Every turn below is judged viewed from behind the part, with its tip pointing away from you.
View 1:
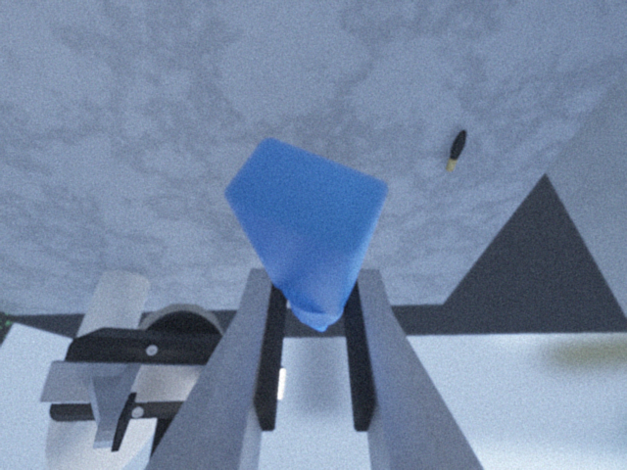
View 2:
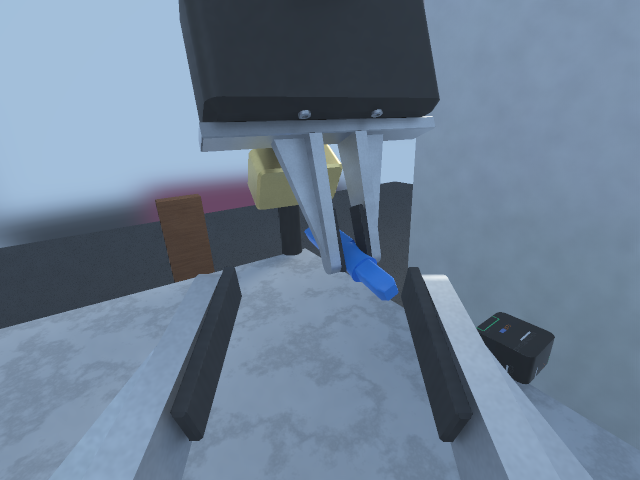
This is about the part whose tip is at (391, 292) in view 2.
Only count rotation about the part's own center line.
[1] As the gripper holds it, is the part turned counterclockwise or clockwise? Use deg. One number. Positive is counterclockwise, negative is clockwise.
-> -27
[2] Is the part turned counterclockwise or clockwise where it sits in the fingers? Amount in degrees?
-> Clockwise, 27 deg
